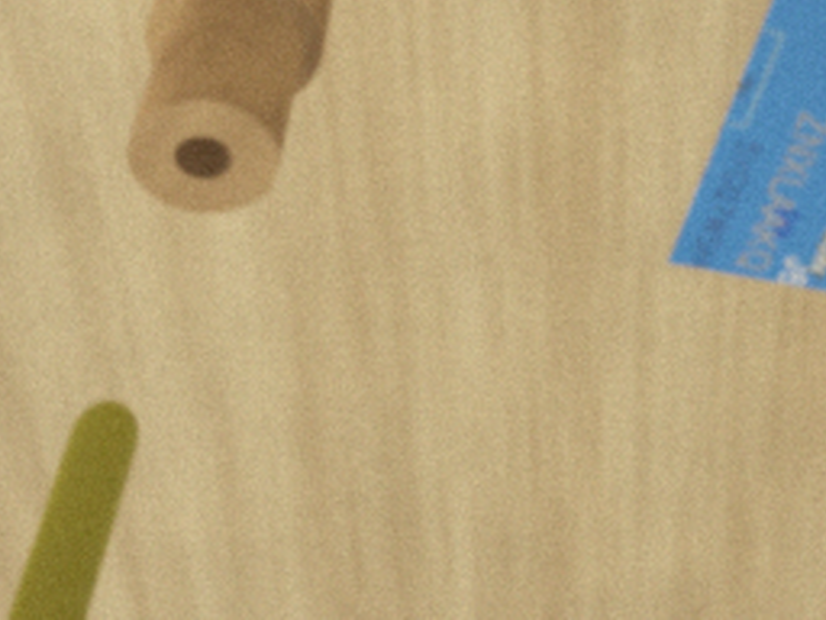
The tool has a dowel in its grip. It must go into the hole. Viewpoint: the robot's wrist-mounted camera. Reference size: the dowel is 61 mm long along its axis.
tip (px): [113, 409]
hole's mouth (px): [203, 157]
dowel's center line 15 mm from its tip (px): [52, 601]
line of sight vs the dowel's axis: 53 degrees
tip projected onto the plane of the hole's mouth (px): [198, 113]
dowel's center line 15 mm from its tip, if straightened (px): [57, 603]

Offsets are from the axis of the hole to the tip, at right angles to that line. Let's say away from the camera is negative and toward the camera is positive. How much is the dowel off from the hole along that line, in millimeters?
+5 mm

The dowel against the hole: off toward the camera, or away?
toward the camera

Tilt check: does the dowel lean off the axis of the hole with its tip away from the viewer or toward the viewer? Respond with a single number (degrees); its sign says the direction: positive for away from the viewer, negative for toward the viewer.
1
